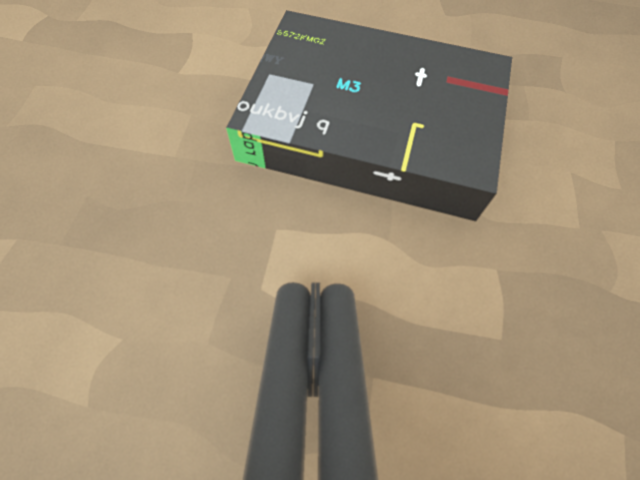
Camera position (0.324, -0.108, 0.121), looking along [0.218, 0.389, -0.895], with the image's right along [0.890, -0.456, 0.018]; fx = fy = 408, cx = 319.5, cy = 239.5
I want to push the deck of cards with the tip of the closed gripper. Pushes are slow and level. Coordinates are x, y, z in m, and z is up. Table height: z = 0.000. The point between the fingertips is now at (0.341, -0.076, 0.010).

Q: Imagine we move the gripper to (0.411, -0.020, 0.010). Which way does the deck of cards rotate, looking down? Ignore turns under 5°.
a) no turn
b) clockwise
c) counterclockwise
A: c
